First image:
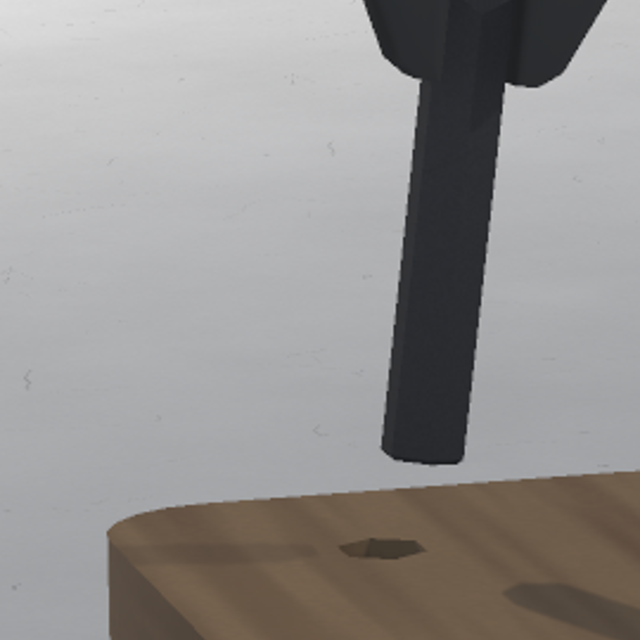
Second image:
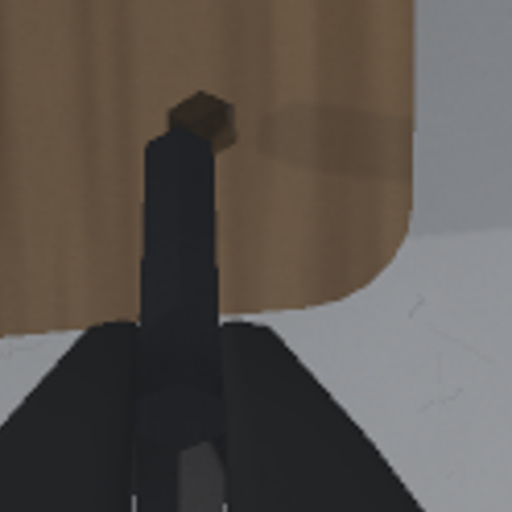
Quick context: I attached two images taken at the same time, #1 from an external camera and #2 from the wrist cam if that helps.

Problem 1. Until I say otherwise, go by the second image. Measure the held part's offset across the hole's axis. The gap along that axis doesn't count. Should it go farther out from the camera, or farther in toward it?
Farther out from the camera, 1.7 mm.
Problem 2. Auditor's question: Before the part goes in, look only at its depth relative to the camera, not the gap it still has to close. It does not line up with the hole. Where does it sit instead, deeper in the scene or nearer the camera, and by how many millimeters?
Nearer the camera, 1.7 mm
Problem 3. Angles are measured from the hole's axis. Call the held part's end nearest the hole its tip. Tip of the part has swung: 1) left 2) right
2
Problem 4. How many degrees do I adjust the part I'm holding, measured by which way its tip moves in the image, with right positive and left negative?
-7.8°
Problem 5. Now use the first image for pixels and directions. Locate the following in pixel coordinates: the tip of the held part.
(421, 459)
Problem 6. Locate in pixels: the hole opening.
(382, 548)
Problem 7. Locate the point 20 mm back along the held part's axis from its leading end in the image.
(448, 213)
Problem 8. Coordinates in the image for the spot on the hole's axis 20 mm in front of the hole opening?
(379, 306)
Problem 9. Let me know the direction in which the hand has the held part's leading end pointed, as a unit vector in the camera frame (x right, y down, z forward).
[-0.08, 0.98, 0.20]
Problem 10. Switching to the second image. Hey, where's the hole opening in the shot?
(201, 127)
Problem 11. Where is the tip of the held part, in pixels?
(179, 157)
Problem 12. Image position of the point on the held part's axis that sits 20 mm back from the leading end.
(179, 288)
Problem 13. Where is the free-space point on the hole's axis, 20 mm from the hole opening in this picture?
(236, 236)
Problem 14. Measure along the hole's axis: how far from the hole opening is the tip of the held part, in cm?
0.74 cm
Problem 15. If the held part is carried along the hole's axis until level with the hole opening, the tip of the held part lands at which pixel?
(169, 120)
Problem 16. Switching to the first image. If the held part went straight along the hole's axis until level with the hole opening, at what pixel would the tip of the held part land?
(422, 548)
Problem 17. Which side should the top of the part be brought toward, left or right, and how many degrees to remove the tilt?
Left, 6.6°
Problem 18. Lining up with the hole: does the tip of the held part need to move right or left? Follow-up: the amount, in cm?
Left, 0.32 cm
